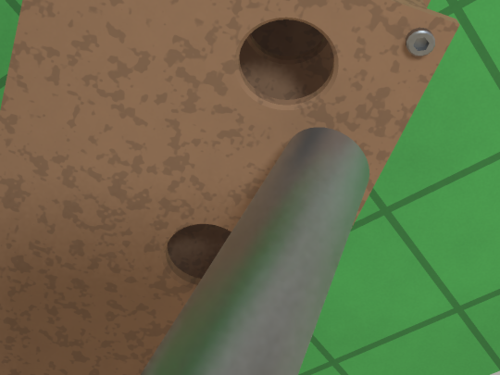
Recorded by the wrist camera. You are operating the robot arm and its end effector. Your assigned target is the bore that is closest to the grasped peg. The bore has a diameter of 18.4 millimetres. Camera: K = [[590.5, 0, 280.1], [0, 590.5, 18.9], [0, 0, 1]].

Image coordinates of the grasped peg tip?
(326, 166)
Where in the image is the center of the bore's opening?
(286, 65)
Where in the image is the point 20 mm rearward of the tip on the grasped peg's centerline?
(290, 237)
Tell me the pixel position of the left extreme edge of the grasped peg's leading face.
(284, 159)
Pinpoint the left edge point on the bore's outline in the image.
(238, 66)
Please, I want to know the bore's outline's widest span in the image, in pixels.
96
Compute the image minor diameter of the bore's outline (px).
85
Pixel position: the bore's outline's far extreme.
(287, 107)
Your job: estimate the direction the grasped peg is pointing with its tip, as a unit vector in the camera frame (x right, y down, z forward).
[0.34, -0.33, 0.88]
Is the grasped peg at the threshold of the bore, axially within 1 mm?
no
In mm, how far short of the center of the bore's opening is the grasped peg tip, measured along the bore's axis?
10 mm
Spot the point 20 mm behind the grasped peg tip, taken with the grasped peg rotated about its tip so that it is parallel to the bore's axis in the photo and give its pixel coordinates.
(331, 247)
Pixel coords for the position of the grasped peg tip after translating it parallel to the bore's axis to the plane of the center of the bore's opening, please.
(323, 133)
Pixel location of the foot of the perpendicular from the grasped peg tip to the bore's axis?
(285, 93)
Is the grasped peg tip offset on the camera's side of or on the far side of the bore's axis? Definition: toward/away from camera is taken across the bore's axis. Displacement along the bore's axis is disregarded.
far side
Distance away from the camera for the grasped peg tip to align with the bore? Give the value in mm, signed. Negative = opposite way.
-16
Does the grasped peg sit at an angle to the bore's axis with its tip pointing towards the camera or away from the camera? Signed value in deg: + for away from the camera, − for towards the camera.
3
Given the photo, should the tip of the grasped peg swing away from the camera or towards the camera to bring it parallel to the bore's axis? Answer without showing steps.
towards
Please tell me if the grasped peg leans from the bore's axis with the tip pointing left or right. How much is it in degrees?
18 degrees right
